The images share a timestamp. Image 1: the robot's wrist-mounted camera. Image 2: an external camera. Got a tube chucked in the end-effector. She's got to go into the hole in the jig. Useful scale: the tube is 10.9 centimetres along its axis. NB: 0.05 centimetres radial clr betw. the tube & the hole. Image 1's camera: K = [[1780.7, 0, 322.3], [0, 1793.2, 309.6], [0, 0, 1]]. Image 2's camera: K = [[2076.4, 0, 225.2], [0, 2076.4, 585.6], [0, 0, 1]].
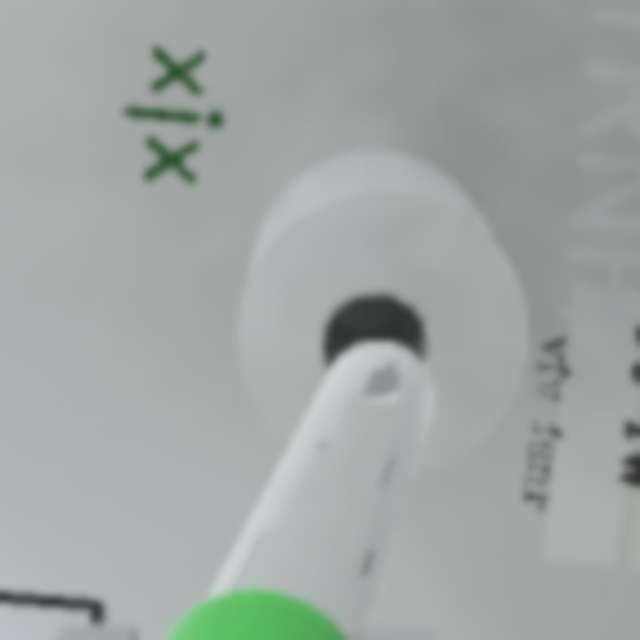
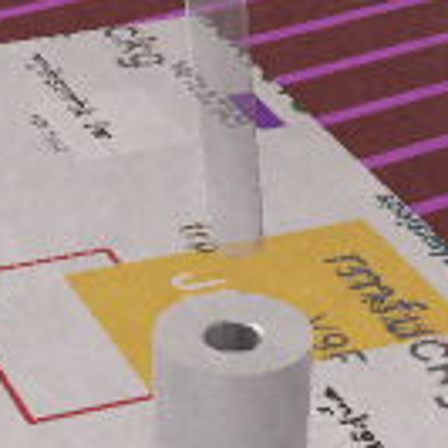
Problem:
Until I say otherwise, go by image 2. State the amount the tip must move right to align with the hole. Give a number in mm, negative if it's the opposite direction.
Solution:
-0.2
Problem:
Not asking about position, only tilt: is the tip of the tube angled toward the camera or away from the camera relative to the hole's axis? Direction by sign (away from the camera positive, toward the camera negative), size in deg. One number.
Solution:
4
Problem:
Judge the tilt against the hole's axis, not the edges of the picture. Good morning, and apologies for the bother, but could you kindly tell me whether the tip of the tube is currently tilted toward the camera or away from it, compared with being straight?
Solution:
Away
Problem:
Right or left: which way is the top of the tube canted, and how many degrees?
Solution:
Left, 6 degrees
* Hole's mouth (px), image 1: (375, 347)
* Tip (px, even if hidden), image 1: (380, 393)
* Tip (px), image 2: (236, 246)
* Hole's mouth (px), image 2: (232, 335)
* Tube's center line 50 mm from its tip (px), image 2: (221, 69)
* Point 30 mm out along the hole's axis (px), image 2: (236, 234)
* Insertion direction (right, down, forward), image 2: [-0.03, 0.79, 0.61]
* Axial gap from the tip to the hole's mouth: 26.9 mm
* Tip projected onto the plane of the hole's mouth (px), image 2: (233, 336)
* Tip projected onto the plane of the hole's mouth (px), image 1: (375, 349)
